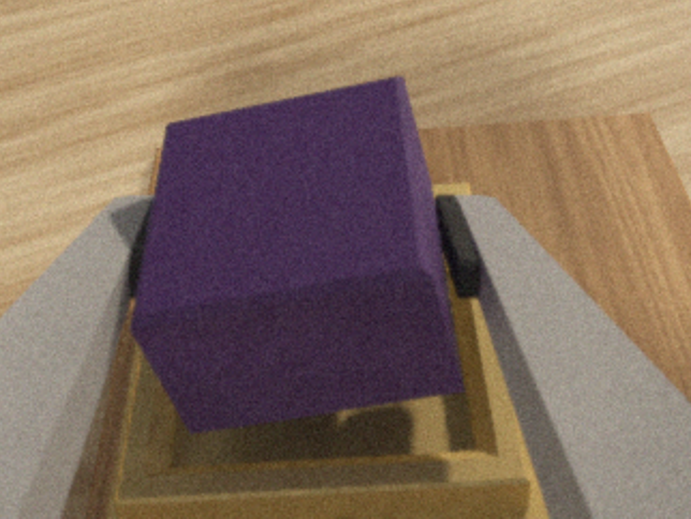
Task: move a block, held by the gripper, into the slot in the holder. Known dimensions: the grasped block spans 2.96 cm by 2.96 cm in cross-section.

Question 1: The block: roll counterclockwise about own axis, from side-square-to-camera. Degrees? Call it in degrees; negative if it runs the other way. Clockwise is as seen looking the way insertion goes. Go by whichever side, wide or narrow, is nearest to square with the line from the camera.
-16
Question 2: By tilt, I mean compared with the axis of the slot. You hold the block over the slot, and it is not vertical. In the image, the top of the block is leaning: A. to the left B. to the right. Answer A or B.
A
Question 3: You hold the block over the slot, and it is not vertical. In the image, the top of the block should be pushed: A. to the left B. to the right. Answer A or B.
B
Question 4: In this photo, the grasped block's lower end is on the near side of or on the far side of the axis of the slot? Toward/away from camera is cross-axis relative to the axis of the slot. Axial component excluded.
near side
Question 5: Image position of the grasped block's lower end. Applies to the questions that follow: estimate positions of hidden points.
(324, 302)
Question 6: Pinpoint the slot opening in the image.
(317, 318)
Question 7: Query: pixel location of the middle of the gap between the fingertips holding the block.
(304, 209)
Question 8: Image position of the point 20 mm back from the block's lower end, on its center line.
(278, 185)
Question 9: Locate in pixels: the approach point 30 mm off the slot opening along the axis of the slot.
(292, 131)
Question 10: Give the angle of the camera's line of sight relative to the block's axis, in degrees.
40 degrees
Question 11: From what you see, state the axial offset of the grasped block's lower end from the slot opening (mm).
4 mm
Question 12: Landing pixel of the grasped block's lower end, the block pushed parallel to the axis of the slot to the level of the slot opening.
(326, 323)
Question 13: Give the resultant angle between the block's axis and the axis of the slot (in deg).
9 degrees
